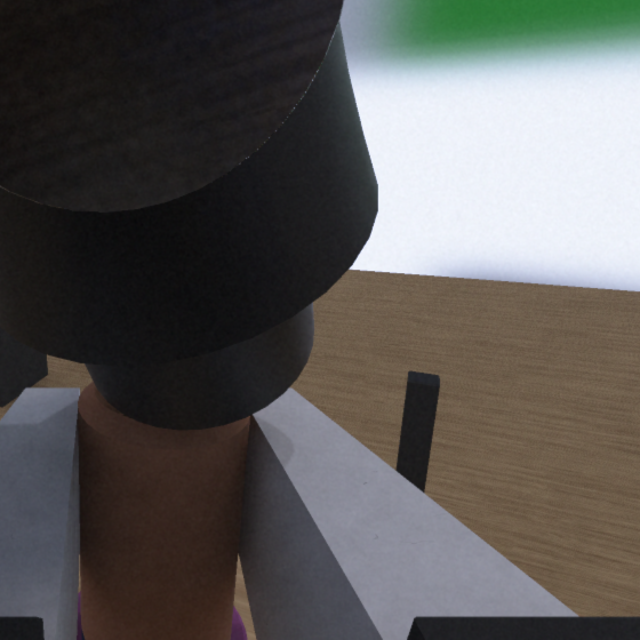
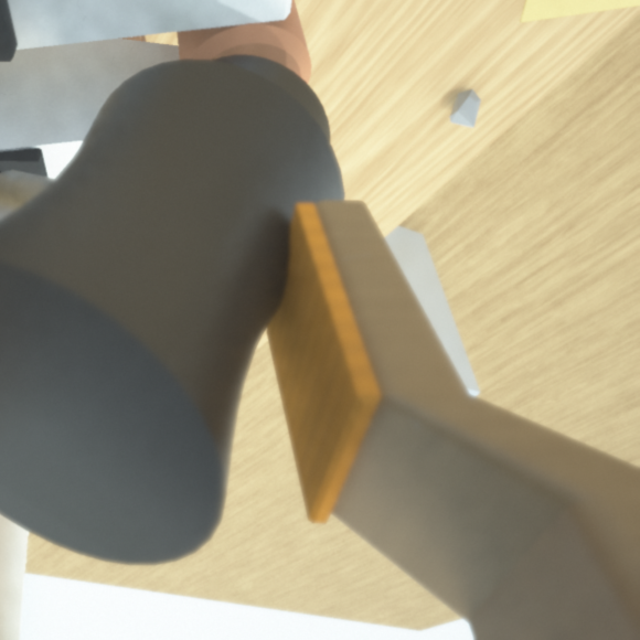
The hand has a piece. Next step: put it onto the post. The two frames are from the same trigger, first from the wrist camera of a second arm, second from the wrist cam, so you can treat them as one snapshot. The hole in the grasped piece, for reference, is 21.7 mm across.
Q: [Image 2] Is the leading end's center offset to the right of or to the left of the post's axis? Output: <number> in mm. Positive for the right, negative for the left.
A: -1.4
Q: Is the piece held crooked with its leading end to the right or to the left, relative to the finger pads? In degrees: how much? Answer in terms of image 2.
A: 27 degrees right
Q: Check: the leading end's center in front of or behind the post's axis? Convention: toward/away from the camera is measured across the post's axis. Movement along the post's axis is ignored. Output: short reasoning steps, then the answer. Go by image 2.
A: Image 2: leading end at (246, 134), post at (247, 86)
Image 1: leading end at (194, 333), post at (163, 388)
Let g be the gap along the axis, d the offset away from image 2's camera, and s the offset to the right in image 2
s ≈ -1.4 mm
In image 2 it looks 7.4 mm out along the axis: 0.66 g + 0.75 d + 0.01 s = 7.4
In image 1 it looks 3.5 mm across the axis (right is positive): 0.95 d - 0.3 s = 3.5
Solving: g = 7.5 mm, d = 3.2 mm
Final answer: behind
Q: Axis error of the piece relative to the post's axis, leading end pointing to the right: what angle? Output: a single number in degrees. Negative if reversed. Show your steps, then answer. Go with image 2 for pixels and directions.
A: Leading end at (246, 134)
50 mm back along its center line: (108, 321)
If it were straight, that would be at (297, 428)
The difference has a component of 157.5 px to the left
At about 8.68 px/mm, that's 157.5 / 8.68 = 18.1 mm
Its back end leans asin(18.1 / 50) = 21° that way, so its leading end points to the right
Final answer: 21
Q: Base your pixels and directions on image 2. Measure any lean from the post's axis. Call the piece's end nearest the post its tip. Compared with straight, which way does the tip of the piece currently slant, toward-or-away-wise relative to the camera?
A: Away from the camera
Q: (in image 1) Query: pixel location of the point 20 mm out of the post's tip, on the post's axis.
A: (169, 229)
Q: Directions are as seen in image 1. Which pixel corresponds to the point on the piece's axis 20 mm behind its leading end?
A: (156, 197)
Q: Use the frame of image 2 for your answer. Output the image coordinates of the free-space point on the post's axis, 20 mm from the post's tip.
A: (263, 175)
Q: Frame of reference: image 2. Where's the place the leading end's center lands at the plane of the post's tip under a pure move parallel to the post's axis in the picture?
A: (241, 102)
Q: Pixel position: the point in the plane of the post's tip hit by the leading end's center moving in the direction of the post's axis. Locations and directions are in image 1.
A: (191, 390)
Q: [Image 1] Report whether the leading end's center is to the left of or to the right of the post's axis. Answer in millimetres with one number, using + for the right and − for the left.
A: 3.5
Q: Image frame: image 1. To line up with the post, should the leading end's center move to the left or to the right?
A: left
